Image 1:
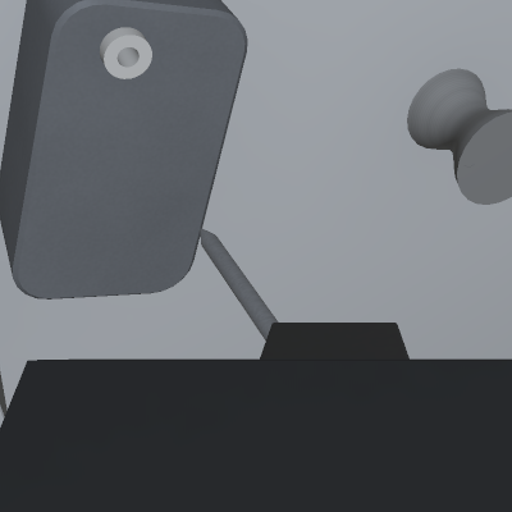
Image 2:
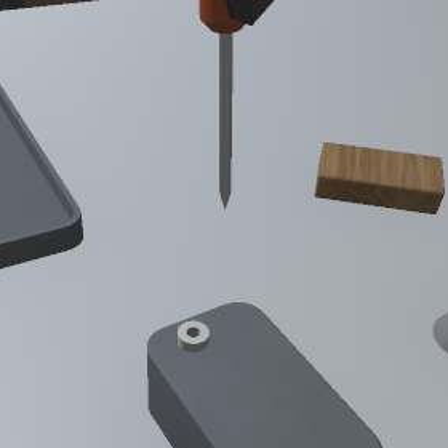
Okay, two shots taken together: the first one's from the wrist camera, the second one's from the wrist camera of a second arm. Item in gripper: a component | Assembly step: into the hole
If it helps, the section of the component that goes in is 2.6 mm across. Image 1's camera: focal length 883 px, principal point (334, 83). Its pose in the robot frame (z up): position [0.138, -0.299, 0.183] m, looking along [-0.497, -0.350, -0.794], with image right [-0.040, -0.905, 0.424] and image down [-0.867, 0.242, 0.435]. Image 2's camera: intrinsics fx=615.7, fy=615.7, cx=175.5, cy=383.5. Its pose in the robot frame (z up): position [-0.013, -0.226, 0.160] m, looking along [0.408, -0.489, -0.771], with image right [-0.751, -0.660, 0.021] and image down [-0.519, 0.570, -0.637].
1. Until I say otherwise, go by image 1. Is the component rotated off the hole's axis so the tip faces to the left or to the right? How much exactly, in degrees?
Left, 4 degrees
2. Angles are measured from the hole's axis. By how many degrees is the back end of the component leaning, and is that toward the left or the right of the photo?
4°, toward the right.
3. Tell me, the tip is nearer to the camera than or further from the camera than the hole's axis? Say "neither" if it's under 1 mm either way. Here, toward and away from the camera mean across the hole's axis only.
Further
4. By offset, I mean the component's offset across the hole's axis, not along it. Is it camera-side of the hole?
No.
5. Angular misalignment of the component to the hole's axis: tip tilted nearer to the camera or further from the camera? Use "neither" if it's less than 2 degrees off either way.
Further
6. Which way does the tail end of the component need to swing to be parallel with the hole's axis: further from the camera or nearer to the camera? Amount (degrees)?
Further, 6 degrees
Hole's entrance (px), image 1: (128, 57)
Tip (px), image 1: (201, 229)
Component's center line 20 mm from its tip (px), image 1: (249, 299)
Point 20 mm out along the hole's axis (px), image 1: (156, 106)
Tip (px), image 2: (225, 208)
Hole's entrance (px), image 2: (193, 332)
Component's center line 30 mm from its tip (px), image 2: (225, 61)
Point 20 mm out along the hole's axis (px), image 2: (196, 277)
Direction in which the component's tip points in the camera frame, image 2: [0.05, 0.71, 0.70]
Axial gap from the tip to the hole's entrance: 0.045 m
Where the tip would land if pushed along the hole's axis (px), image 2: (211, 347)
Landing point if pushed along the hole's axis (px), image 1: (128, 94)
